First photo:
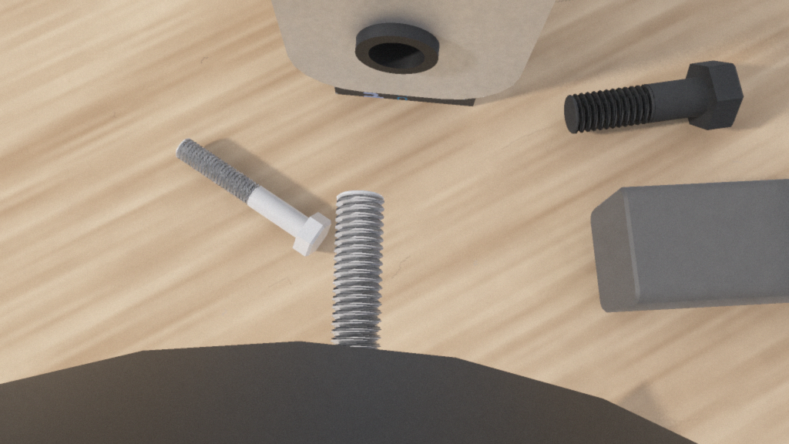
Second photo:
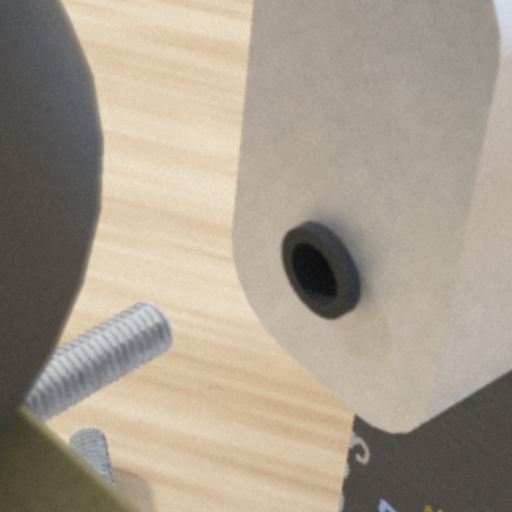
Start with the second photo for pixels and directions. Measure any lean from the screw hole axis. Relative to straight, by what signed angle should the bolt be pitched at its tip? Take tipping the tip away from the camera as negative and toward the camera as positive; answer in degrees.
+5°
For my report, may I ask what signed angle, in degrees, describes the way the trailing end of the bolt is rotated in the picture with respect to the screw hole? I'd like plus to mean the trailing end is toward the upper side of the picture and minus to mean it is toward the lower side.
-2°
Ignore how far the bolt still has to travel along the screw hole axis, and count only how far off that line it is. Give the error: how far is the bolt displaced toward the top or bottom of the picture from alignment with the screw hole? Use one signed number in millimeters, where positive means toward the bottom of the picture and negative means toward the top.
-3.0 mm
